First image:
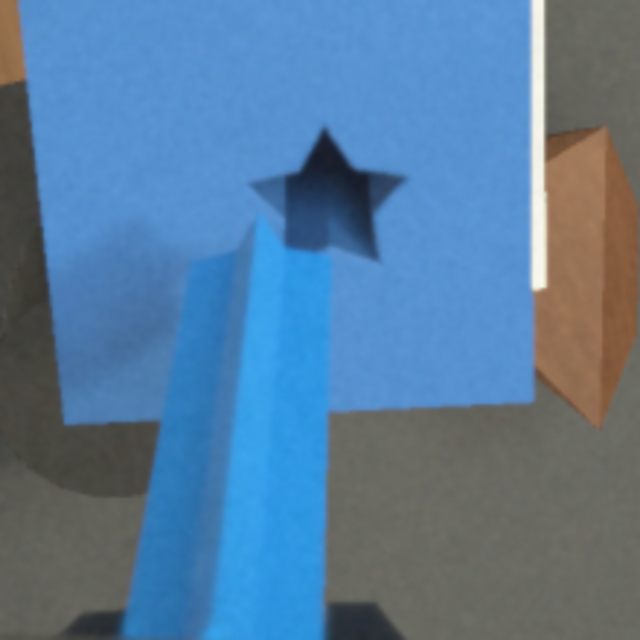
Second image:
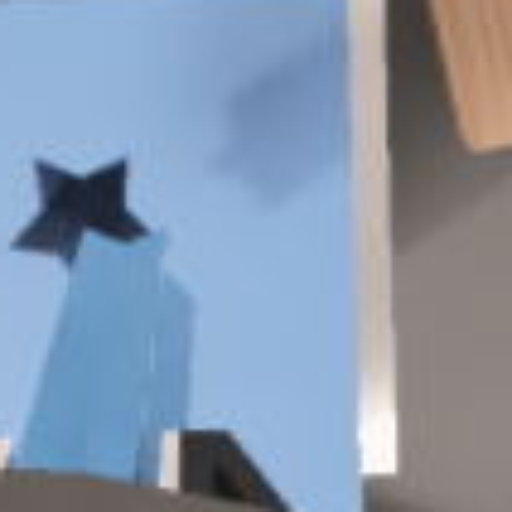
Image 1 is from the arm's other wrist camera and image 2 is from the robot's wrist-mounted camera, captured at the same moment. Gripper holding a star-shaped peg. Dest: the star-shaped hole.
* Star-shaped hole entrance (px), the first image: (327, 205)
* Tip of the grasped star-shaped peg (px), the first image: (262, 279)
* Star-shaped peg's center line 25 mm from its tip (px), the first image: (249, 407)
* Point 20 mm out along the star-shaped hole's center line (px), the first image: (332, 298)
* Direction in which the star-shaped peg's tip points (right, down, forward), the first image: [0.00, -0.38, 0.93]
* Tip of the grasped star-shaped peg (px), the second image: (128, 282)
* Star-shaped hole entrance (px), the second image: (84, 220)
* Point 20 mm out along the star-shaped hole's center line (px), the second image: (63, 257)
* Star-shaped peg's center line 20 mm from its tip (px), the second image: (116, 343)
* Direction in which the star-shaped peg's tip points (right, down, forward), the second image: [0.01, -0.16, 0.99]
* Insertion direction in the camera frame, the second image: [0.04, -0.11, 0.99]
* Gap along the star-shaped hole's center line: 20.5 mm
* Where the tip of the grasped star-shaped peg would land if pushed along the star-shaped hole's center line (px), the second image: (143, 242)
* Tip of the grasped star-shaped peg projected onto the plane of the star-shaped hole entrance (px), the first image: (264, 185)
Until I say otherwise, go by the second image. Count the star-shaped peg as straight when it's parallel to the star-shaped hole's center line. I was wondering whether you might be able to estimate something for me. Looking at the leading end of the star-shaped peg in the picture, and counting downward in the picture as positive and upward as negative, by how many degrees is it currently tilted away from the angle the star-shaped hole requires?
-3.1°
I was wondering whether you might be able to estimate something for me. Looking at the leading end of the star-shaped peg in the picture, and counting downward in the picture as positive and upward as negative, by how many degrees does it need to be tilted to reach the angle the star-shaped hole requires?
+3.1°
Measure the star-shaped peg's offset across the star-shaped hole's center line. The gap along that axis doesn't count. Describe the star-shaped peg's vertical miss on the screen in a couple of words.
Too far down
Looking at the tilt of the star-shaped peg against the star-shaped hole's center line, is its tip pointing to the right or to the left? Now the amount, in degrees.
1.7° left
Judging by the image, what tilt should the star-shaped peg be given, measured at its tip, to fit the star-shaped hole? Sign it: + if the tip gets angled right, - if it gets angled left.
1.7°
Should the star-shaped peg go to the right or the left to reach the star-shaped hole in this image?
The left
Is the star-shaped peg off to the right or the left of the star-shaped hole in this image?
The right
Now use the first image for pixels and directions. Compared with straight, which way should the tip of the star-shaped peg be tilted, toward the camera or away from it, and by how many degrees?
Toward the camera, 3.1°
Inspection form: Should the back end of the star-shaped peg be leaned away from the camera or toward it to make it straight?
The back end should be leaned 3.1° away from the camera.
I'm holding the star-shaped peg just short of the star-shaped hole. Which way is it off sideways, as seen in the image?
Left.
